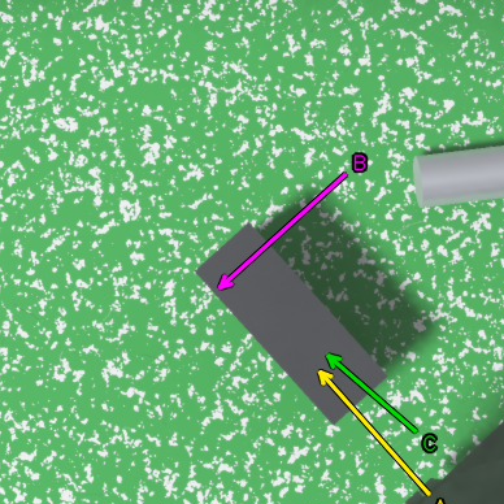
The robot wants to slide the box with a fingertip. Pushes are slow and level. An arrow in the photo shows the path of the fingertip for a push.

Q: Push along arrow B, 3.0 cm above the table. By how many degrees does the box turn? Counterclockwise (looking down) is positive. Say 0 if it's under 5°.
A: 38
